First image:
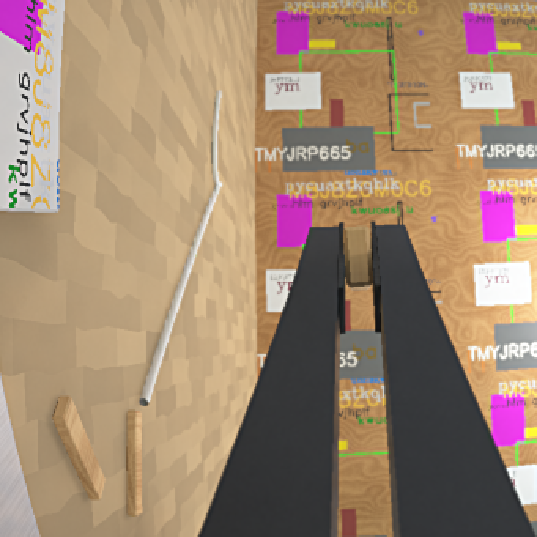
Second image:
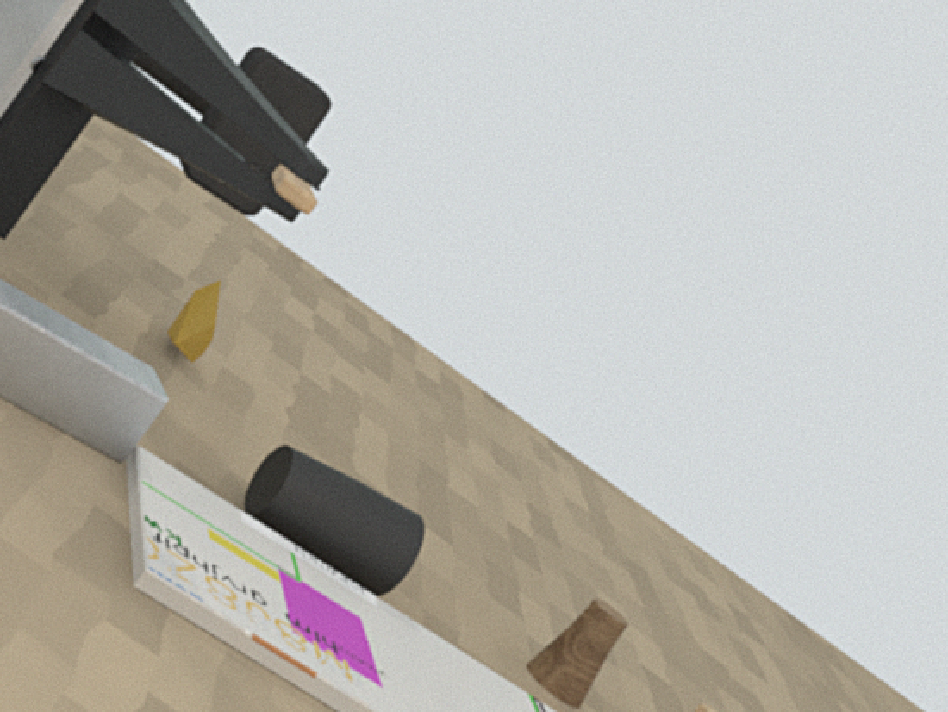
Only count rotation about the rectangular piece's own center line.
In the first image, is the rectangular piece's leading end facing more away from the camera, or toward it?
away
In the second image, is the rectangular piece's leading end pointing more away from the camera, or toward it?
toward
